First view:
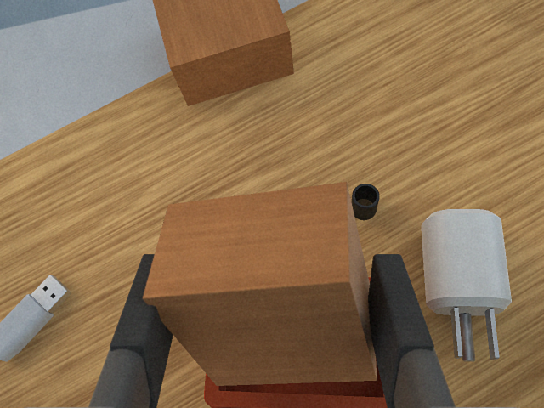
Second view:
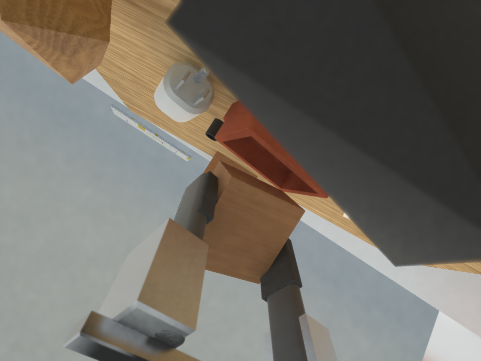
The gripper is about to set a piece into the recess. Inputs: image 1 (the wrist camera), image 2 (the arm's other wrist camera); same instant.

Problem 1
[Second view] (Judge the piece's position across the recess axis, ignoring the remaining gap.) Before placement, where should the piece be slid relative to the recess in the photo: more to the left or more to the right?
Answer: It should be slid more to the left.
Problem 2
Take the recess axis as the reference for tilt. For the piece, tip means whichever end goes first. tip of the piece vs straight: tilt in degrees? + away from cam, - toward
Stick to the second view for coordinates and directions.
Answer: -22°
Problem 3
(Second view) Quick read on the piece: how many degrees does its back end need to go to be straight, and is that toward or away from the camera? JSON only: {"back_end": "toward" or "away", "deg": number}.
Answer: {"back_end": "toward", "deg": 22}
